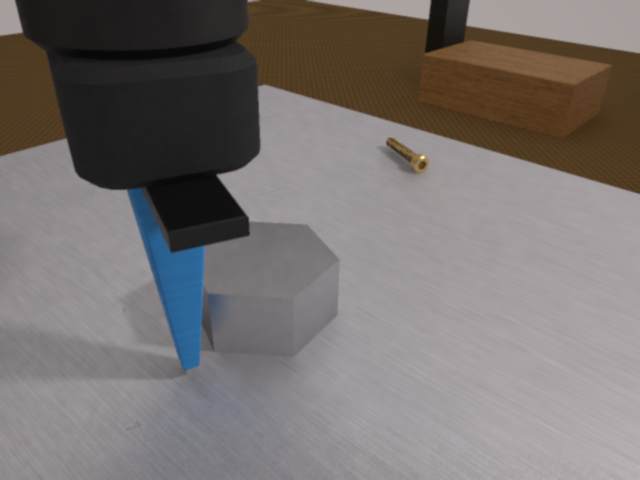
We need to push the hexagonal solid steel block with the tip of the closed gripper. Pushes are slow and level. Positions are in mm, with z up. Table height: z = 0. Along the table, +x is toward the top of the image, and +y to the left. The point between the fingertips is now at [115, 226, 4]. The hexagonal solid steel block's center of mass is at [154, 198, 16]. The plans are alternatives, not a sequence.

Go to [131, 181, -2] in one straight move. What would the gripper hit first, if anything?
The hexagonal solid steel block

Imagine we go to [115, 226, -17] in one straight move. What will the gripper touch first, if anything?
The table

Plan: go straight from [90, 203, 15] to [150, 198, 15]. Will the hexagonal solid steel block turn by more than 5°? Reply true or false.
false

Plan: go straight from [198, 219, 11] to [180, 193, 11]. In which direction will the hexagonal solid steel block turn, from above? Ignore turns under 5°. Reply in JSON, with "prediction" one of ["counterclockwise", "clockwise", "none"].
{"prediction": "clockwise"}

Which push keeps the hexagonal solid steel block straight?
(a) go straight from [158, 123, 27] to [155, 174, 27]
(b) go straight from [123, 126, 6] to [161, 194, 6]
(a)

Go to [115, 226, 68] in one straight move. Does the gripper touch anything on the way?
No.

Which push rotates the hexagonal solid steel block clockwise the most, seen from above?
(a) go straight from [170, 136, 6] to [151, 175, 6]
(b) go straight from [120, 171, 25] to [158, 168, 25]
(a)

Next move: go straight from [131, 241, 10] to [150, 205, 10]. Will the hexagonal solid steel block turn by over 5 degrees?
No

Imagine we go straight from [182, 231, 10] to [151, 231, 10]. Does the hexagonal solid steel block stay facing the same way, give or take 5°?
No.

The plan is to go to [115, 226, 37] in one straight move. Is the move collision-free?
Yes.
